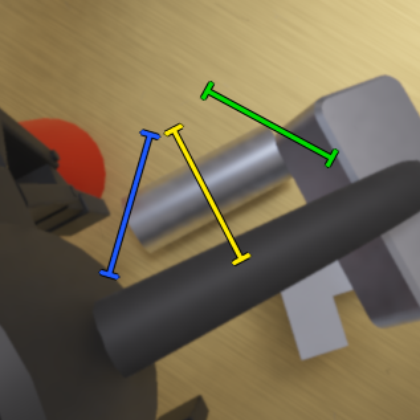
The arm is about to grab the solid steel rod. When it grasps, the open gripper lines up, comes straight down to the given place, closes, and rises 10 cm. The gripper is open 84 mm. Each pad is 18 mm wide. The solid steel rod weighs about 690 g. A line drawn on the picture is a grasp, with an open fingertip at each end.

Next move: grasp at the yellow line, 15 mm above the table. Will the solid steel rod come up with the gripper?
Yes
